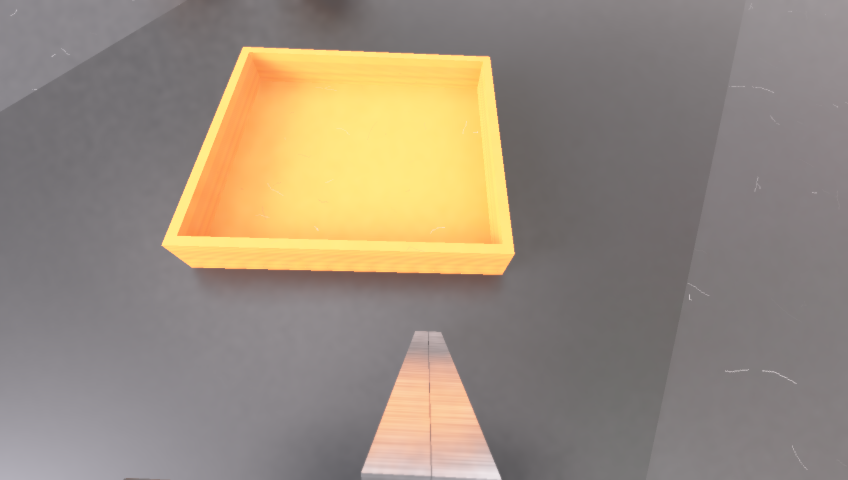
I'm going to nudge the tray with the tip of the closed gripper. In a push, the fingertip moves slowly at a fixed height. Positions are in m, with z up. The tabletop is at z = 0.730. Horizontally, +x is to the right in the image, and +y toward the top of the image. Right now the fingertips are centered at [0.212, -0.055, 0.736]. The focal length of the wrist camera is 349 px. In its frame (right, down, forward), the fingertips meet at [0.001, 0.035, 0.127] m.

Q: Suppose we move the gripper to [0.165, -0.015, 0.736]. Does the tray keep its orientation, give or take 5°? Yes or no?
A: No
